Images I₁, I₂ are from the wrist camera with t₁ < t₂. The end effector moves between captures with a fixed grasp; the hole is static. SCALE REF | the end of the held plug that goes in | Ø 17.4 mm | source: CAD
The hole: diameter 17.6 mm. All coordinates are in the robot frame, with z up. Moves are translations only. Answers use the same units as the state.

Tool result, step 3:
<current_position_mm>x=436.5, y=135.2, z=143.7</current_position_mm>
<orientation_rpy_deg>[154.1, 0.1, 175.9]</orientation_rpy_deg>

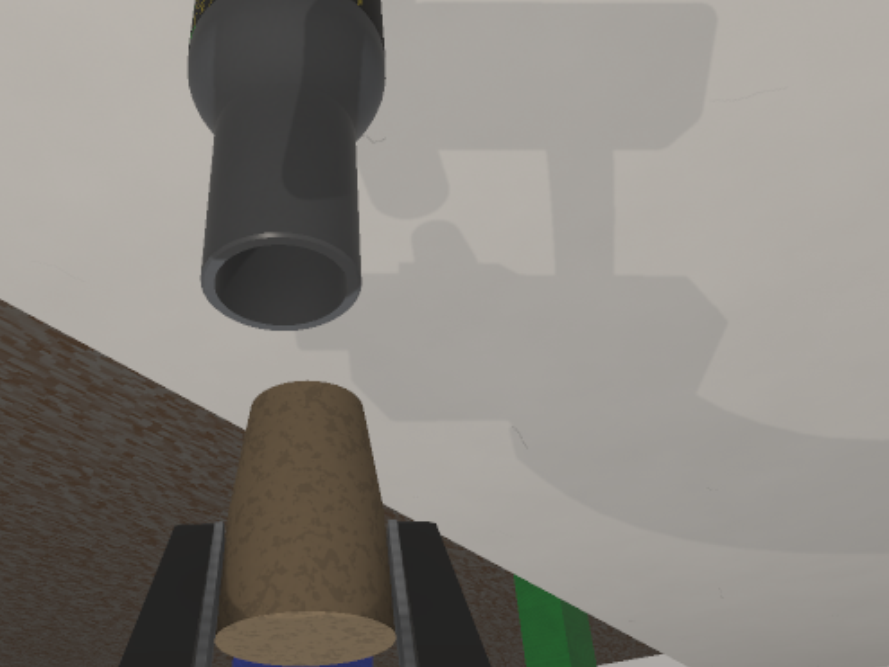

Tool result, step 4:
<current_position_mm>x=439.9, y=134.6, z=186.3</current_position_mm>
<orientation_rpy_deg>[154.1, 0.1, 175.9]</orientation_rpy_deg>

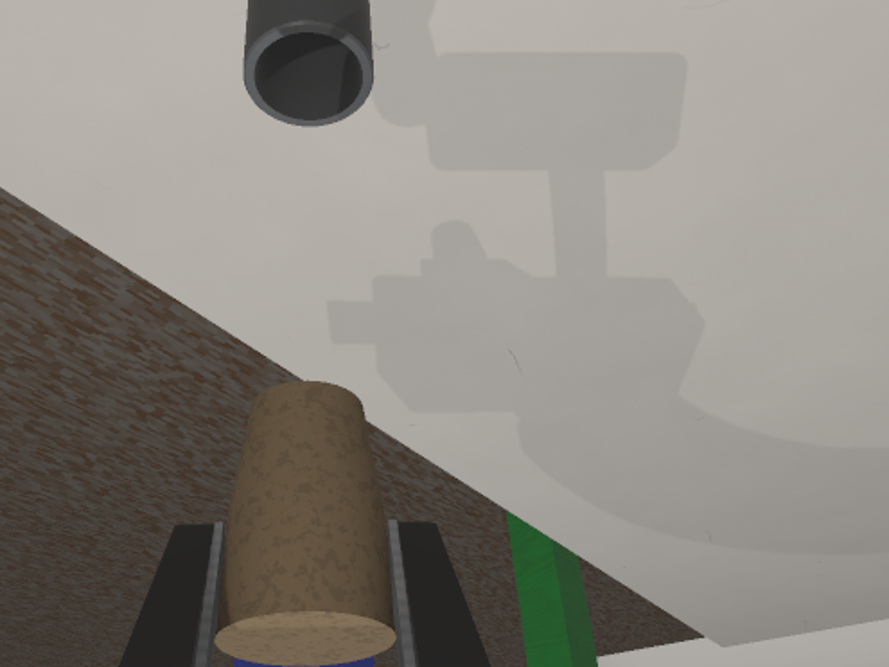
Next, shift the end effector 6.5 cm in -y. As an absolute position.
x=439.9, y=69.6, z=186.3
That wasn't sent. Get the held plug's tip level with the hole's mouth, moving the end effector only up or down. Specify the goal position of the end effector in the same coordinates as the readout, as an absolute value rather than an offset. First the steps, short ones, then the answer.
Now at x=439.9, y=134.6, z=186.3
Move by x=0.0, y=0.0, z=-60.3
x: 439.9 + 0.0 = 439.9
y: 134.6 + 0.0 = 134.6
z: 186.3 - 60.3 = 126.0
=> x=439.9, y=134.6, z=126.0
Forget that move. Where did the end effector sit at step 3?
x=436.5, y=135.2, z=143.7
